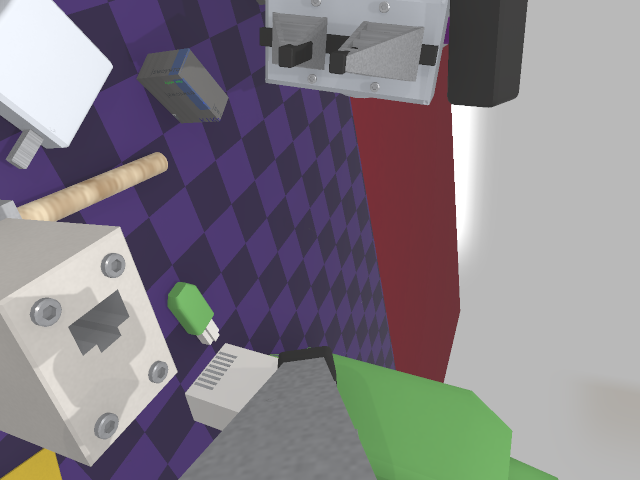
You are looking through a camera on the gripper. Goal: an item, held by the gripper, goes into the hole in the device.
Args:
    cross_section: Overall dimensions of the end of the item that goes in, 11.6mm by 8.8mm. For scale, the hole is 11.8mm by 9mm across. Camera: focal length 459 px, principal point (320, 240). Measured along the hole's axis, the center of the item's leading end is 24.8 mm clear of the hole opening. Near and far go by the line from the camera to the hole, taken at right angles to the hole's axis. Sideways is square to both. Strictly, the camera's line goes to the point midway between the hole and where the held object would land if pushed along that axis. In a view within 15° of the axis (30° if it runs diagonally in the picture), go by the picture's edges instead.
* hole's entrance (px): (100, 321)
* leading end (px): (209, 380)
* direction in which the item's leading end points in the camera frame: [-0.92, -0.16, 0.37]
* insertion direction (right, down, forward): [-0.90, -0.07, 0.43]
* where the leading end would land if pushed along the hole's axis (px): (106, 354)
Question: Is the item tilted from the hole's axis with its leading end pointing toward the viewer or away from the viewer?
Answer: toward
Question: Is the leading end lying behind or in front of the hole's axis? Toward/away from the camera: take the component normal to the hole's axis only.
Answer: behind
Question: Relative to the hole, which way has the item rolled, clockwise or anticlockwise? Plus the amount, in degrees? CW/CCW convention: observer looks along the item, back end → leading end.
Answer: anticlockwise, 2 degrees
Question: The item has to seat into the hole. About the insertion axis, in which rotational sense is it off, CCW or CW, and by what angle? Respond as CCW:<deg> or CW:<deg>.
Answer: CCW:2
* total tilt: 6 degrees
